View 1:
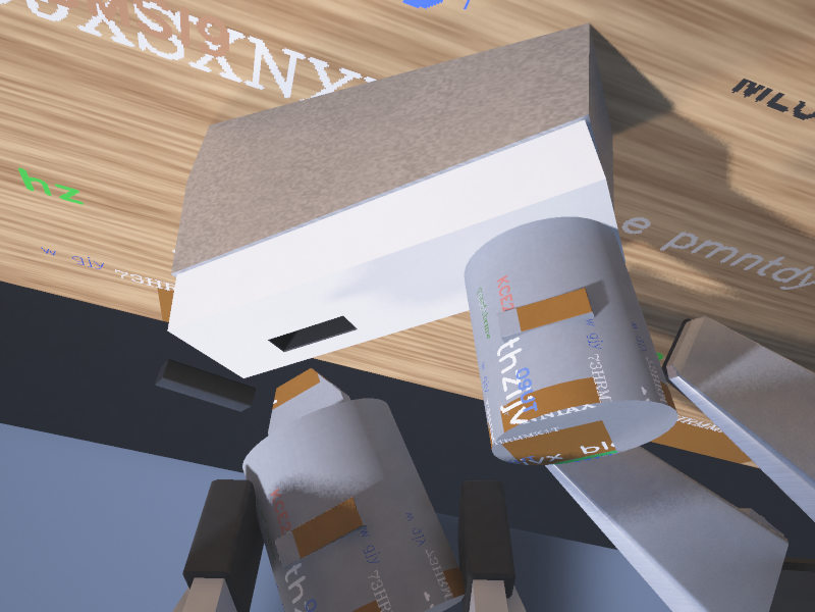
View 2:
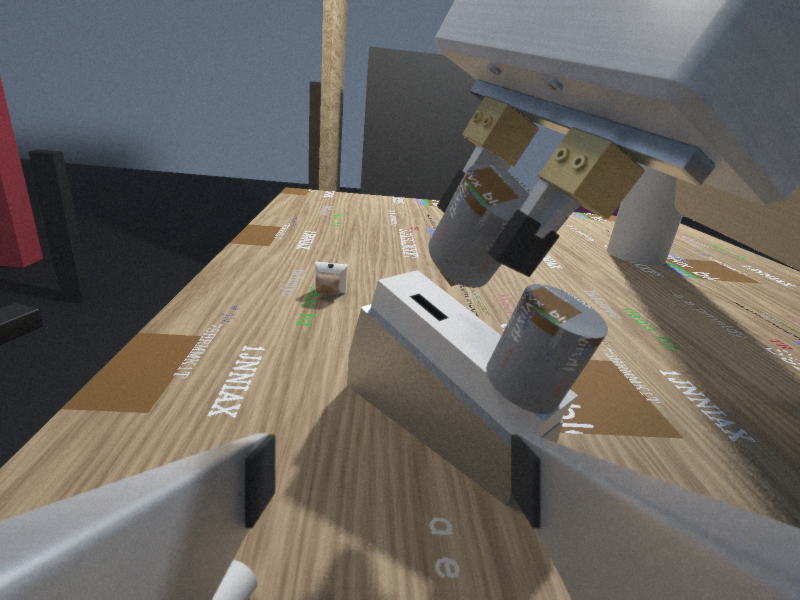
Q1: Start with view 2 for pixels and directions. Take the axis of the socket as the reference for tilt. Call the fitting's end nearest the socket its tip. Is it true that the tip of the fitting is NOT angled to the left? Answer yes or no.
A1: no
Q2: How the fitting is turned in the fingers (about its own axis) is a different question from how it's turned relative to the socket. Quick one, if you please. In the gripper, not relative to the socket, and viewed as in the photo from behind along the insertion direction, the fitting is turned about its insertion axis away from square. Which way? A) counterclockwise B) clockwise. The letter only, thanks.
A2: A
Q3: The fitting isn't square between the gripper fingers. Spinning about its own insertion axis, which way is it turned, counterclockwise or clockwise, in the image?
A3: counterclockwise
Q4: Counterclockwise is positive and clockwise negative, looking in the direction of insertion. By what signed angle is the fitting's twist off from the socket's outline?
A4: -2°
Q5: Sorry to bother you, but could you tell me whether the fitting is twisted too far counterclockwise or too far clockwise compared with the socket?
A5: Clockwise
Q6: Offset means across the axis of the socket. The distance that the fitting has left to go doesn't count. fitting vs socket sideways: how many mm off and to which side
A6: 3.0 mm, right
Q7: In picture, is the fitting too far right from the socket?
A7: Yes
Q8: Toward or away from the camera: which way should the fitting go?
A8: Toward the camera
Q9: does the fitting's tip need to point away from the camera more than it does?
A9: no
